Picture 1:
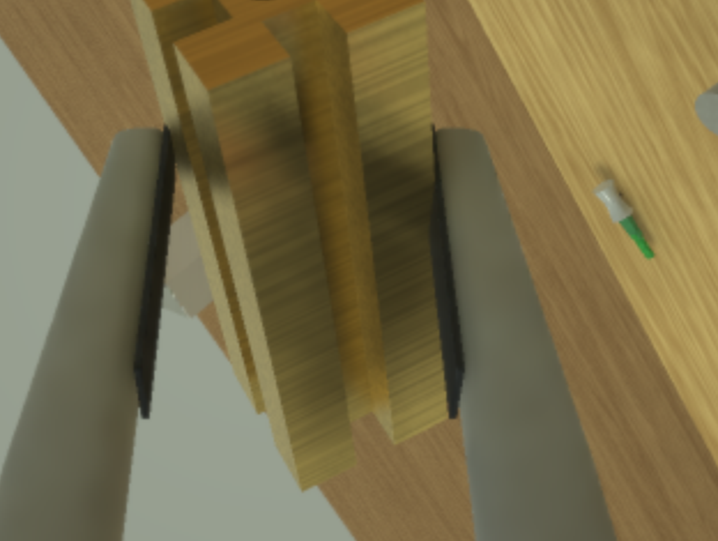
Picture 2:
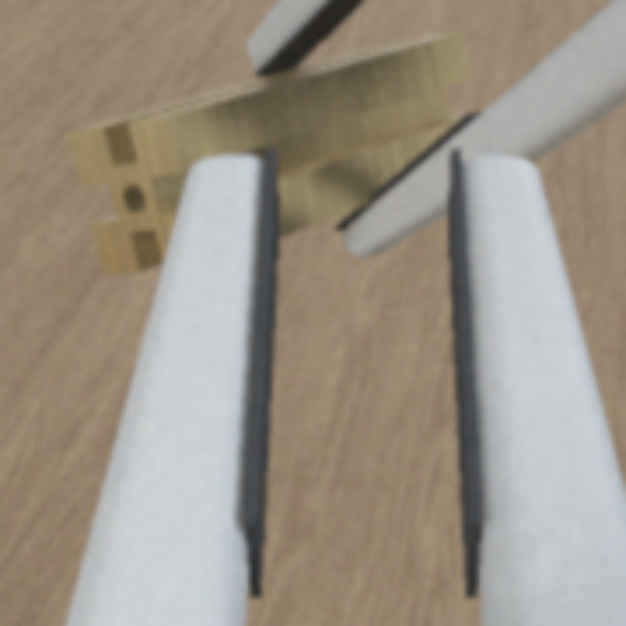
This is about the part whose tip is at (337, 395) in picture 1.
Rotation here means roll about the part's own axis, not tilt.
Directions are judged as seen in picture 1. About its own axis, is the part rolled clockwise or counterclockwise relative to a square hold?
Counterclockwise

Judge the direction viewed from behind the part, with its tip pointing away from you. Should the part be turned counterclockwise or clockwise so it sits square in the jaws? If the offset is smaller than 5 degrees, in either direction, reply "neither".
Clockwise

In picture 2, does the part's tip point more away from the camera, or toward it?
Toward

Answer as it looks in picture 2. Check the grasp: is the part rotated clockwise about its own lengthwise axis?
Yes

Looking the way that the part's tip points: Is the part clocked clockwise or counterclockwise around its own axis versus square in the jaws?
Counterclockwise
